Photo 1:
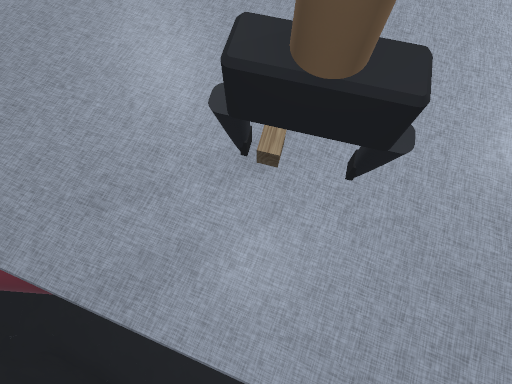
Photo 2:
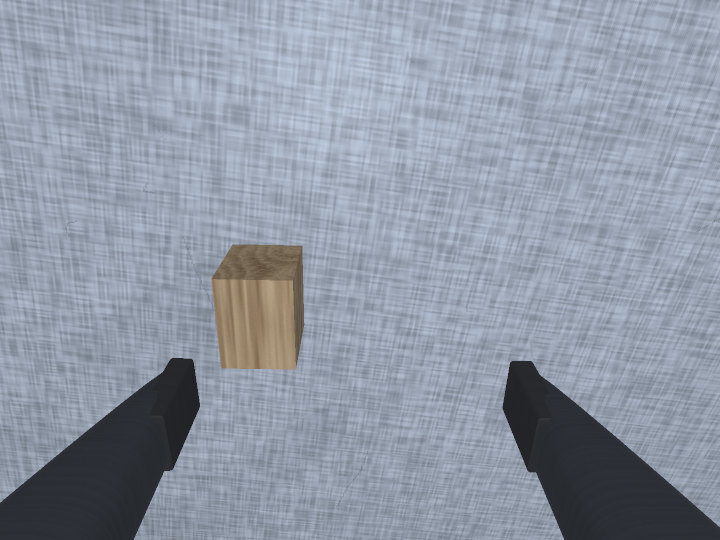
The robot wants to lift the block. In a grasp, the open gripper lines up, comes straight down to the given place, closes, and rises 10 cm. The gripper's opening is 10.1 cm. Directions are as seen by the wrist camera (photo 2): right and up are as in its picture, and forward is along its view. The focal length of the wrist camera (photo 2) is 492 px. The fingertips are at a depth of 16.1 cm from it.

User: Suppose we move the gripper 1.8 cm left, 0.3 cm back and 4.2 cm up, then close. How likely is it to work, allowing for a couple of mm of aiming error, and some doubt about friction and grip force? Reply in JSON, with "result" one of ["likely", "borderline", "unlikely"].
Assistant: {"result": "borderline"}

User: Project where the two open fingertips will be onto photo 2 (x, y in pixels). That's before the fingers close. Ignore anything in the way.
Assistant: [137, 253] and [453, 256]
